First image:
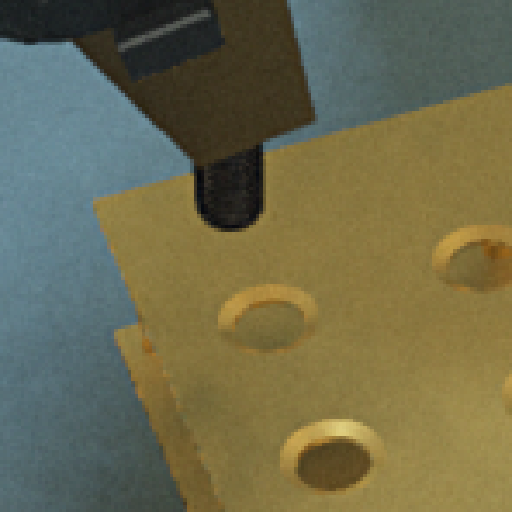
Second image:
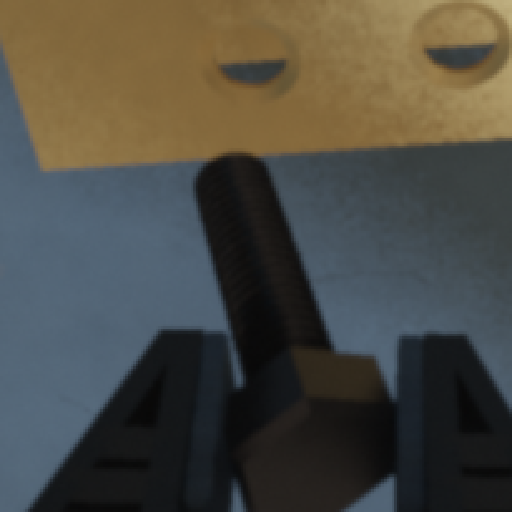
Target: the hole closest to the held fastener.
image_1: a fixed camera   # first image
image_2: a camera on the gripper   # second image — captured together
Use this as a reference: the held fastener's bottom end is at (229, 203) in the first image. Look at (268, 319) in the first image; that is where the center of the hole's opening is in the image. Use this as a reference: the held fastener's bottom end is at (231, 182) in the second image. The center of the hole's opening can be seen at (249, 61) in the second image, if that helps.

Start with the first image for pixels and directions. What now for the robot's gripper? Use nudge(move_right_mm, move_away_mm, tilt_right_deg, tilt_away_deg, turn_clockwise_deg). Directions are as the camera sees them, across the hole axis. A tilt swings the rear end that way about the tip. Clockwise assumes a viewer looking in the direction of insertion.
nudge(3.2, 0.2, -3, 17, 0)
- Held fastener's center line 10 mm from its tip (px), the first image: (228, 164)
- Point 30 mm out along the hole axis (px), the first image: (247, 159)
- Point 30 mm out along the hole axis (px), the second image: (223, 200)
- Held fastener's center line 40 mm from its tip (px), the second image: (310, 431)
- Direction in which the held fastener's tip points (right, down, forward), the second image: [-0.27, -0.50, 0.82]
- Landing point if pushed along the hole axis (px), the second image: (249, 80)
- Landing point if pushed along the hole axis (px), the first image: (246, 323)
